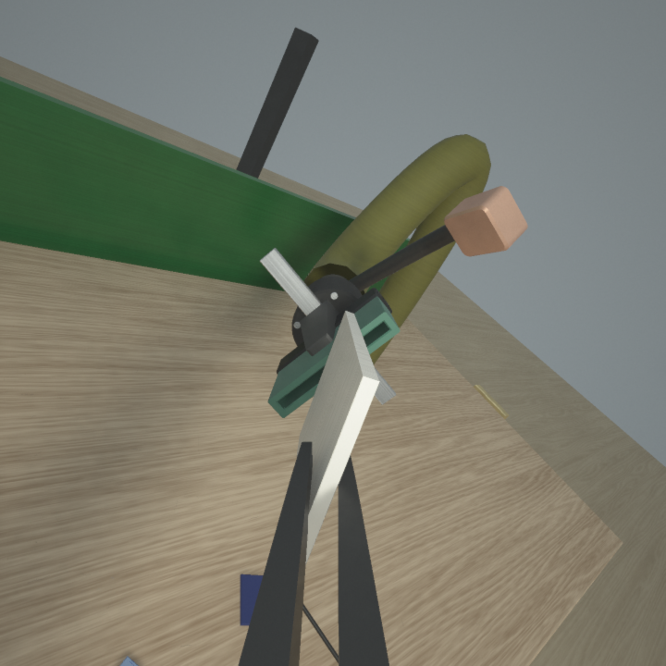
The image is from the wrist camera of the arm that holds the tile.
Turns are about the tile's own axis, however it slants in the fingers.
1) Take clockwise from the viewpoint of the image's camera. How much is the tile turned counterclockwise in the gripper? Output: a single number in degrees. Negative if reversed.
-20
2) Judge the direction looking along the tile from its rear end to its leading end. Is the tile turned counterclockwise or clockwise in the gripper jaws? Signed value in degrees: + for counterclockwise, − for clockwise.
-20
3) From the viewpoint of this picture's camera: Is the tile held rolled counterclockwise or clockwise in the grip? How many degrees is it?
clockwise, 20 deg
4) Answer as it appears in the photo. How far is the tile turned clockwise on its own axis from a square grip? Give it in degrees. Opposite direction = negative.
20
